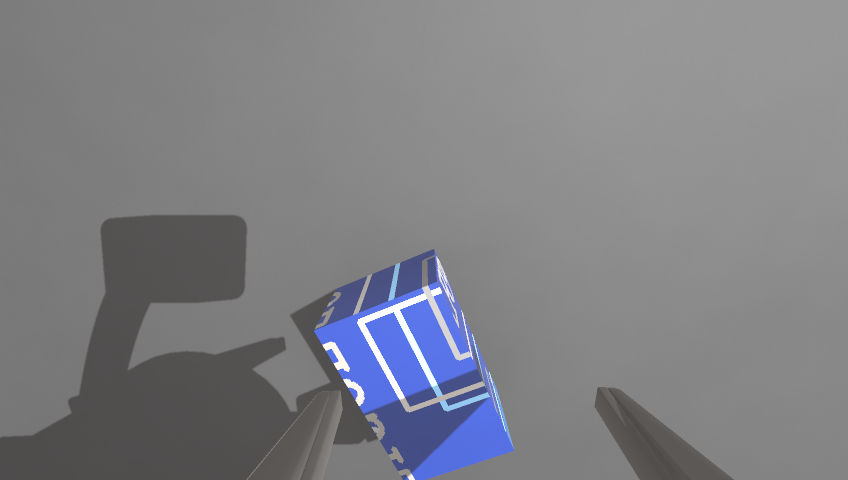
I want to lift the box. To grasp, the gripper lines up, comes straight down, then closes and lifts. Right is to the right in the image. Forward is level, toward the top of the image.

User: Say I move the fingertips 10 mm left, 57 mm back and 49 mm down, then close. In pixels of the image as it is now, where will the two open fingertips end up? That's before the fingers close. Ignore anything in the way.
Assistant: (354, 425) and (497, 424)

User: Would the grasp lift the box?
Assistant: No

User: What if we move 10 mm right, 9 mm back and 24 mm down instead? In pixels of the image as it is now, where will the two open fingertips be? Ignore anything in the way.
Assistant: (393, 365) and (587, 363)

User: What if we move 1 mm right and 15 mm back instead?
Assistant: (348, 447) and (588, 444)

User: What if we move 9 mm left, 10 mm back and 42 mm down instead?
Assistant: (345, 336) and (512, 334)

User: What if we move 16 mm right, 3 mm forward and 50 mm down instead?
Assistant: (413, 293) and (575, 291)

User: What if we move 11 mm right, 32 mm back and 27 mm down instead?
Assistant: (399, 417) and (577, 415)

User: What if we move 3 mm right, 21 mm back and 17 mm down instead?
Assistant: (370, 416) and (570, 413)
